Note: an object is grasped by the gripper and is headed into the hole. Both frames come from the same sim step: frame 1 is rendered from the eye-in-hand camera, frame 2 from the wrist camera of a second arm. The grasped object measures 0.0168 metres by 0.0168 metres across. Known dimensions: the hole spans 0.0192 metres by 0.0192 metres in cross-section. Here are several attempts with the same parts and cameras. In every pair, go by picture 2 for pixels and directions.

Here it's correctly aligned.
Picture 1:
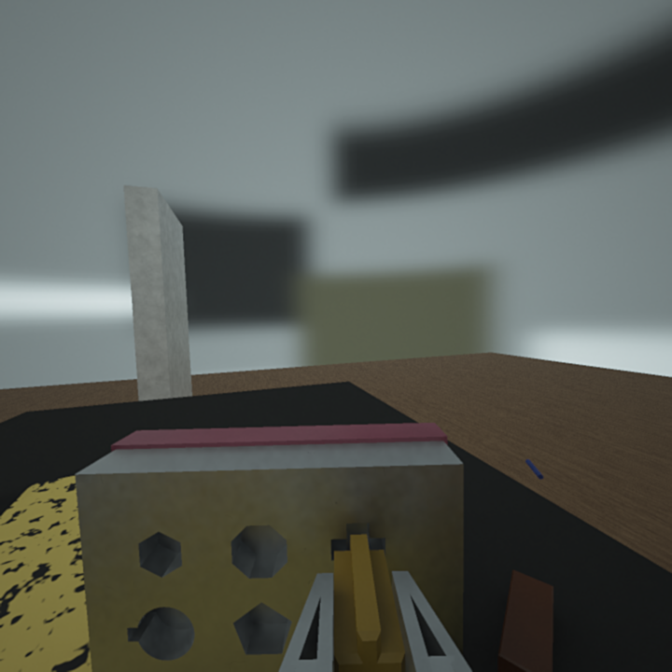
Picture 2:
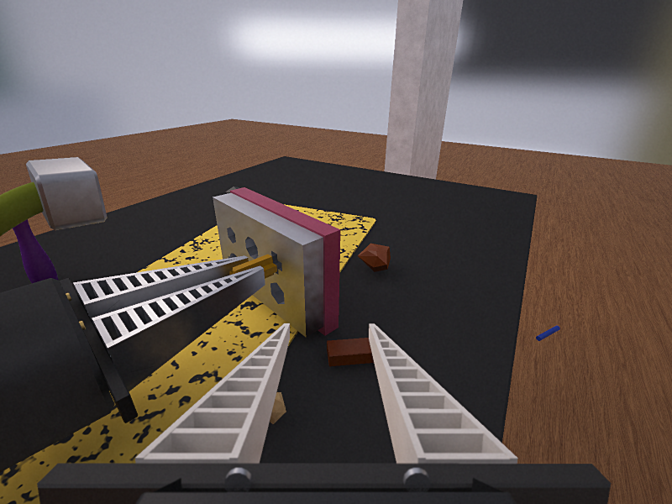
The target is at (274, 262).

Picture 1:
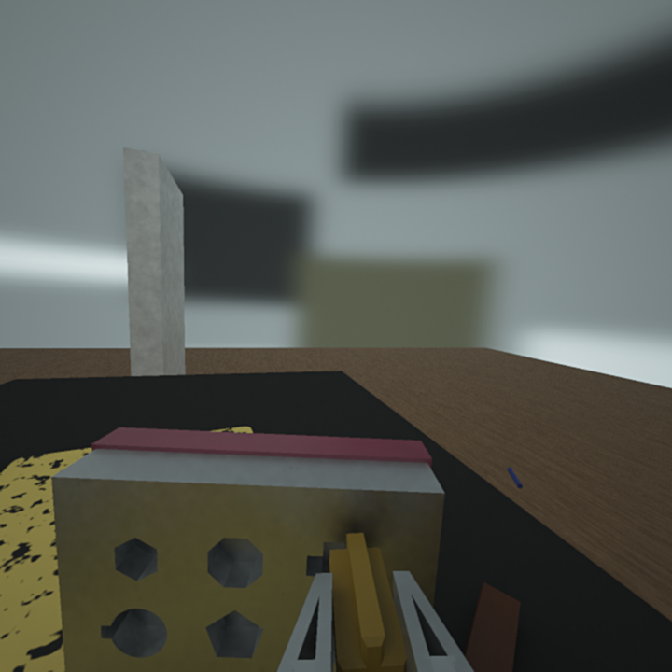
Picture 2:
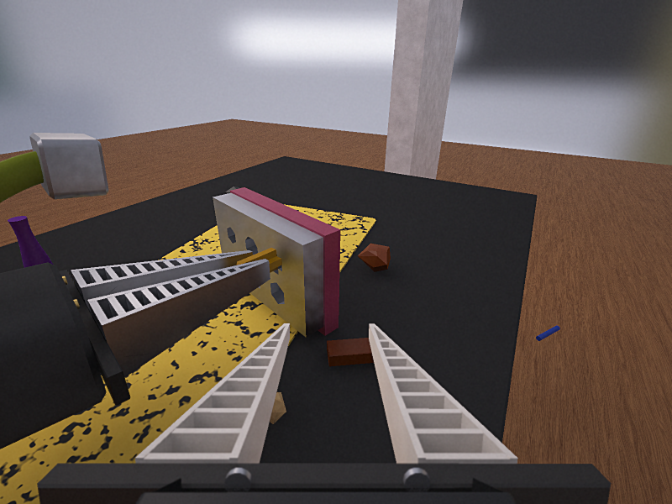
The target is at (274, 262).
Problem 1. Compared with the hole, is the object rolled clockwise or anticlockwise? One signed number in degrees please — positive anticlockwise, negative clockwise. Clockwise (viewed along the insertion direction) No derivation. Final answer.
+2

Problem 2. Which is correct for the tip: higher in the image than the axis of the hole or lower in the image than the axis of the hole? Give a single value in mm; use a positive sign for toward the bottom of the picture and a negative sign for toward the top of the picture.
-3

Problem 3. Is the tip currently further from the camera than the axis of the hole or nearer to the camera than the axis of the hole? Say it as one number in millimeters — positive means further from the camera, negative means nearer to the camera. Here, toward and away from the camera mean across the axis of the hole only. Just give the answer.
-10
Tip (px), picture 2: (275, 257)
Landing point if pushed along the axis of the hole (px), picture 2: (279, 256)

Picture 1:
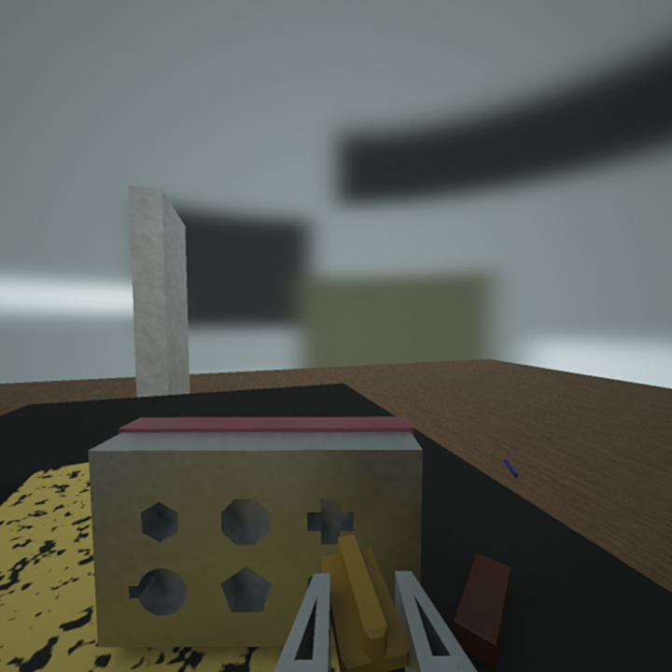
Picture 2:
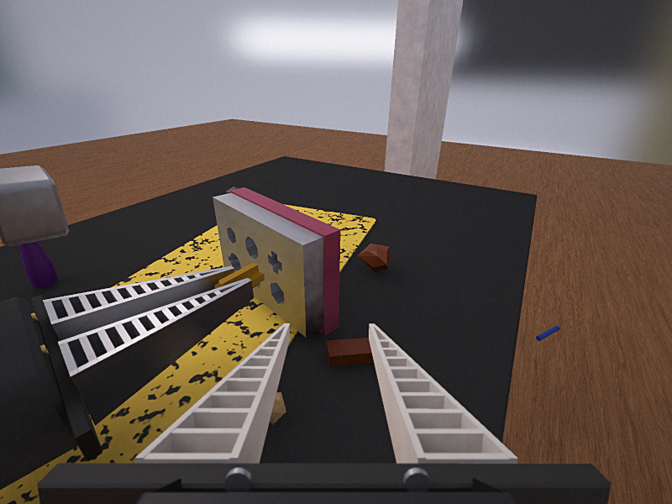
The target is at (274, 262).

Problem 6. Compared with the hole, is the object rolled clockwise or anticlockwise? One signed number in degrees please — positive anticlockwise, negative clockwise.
+1

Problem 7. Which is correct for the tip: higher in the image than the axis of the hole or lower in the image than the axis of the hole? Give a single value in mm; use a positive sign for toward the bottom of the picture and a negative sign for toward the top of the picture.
+2

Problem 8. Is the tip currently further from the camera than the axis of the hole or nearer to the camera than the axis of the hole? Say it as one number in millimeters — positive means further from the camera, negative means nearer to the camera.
-5
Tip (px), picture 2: (257, 272)
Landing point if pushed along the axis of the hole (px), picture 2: (278, 264)

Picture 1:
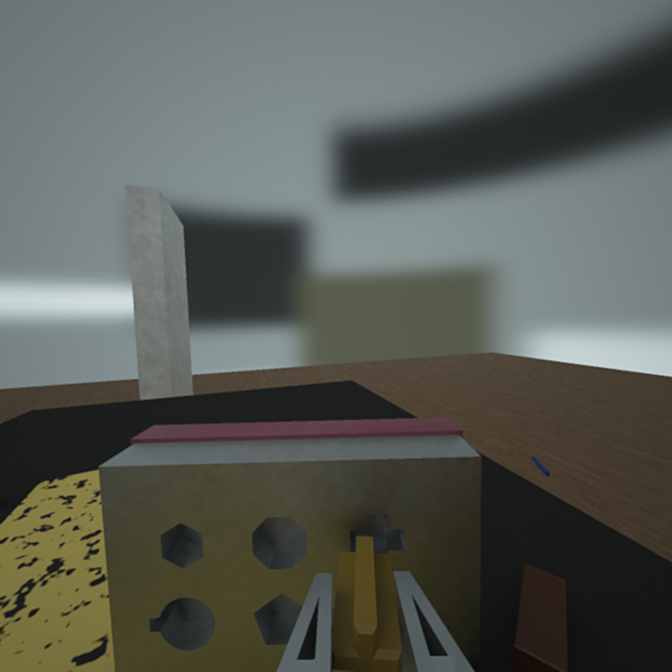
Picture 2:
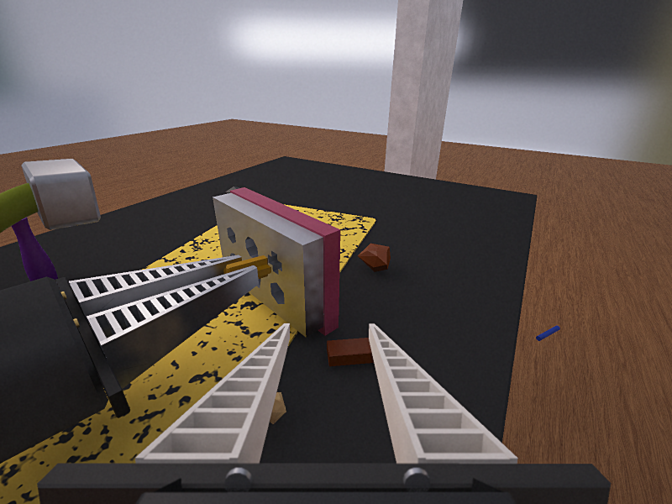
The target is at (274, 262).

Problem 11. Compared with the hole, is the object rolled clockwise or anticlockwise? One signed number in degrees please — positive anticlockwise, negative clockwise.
0

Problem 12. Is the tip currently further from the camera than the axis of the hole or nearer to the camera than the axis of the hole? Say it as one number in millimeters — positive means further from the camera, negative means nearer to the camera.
+5
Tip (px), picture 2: (267, 265)
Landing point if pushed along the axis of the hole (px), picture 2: (271, 263)
